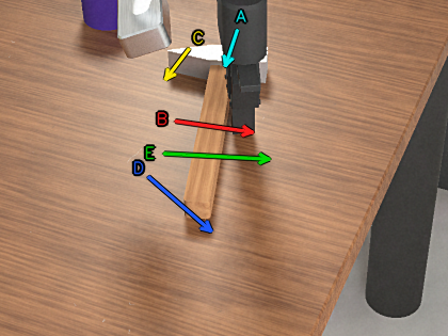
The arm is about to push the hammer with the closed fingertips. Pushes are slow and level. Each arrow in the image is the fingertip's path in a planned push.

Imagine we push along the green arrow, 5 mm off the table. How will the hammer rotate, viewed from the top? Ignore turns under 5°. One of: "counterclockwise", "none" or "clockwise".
counterclockwise
